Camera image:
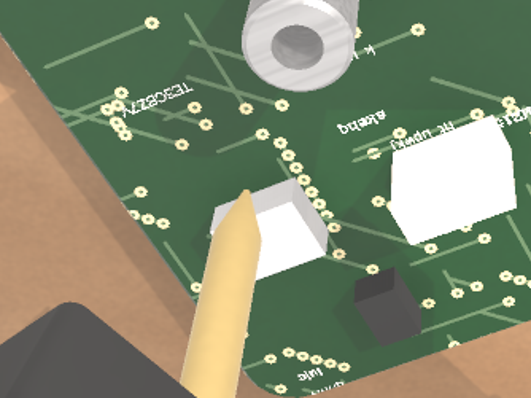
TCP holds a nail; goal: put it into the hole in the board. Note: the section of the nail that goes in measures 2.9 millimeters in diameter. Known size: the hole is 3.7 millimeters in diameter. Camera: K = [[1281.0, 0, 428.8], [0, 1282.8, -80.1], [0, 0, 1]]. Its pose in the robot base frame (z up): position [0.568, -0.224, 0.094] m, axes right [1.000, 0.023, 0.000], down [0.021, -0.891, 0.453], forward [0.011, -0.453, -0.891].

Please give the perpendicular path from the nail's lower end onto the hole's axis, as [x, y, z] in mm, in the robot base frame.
[1.9, 1.6, 0.0]
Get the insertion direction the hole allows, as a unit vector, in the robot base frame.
[0.00, 0.00, -1.00]
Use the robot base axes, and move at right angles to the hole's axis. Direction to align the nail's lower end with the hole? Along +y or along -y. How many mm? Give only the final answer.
+y, 2 mm
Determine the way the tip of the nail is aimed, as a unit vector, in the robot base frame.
[0.00, 0.00, -1.00]
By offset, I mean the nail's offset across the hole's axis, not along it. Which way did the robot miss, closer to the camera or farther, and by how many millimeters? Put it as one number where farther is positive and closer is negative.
+2 mm
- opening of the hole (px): (297, 47)
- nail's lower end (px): (246, 192)
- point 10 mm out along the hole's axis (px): (283, 132)
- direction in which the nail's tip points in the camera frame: [0.00, -0.45, 0.89]
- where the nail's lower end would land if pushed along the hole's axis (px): (271, 66)
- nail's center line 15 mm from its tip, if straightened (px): (209, 380)
